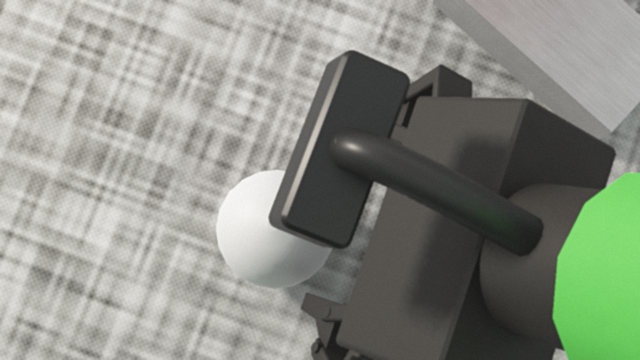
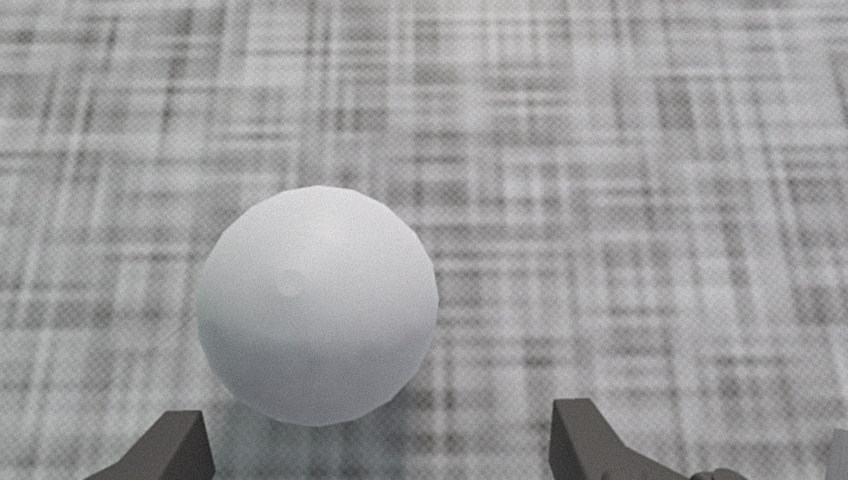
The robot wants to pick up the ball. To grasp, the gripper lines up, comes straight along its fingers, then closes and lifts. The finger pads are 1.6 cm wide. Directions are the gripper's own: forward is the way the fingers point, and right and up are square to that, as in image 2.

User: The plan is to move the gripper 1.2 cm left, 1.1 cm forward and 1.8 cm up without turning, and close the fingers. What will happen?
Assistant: It's held firmly, and lifts cleanly.
